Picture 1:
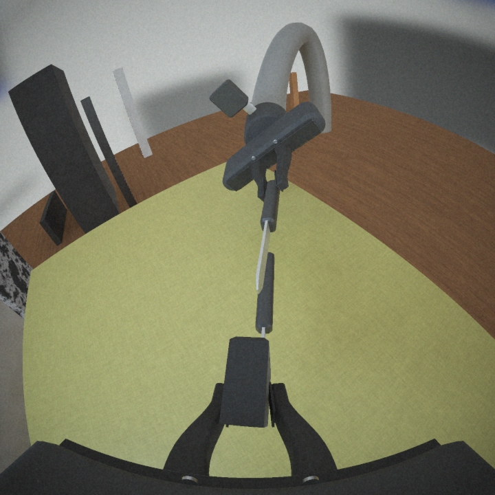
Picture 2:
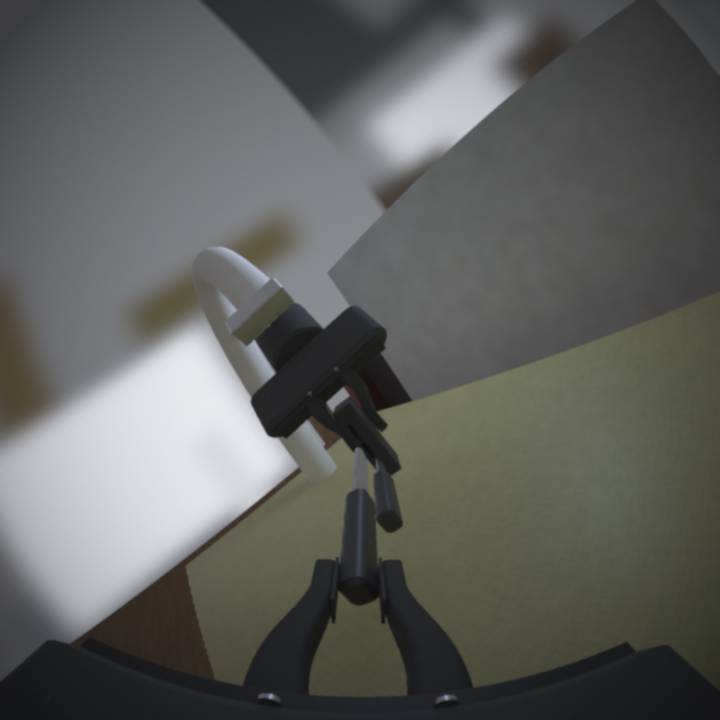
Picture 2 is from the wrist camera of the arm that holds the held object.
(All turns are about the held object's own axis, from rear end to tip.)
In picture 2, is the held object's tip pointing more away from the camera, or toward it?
Away
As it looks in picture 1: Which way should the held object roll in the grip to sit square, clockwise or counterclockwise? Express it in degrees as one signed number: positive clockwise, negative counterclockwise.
-30
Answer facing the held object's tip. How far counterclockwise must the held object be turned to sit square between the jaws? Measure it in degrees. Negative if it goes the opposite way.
+30
